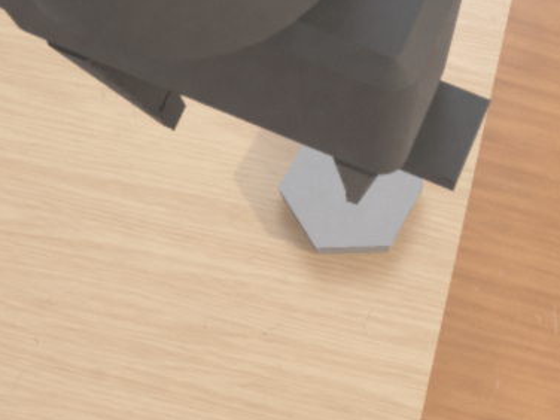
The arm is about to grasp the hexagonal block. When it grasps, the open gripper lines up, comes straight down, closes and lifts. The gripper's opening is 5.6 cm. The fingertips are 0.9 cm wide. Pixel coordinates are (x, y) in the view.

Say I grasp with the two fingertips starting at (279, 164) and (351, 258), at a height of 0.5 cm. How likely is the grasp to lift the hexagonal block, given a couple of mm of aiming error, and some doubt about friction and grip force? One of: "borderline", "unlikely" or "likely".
borderline
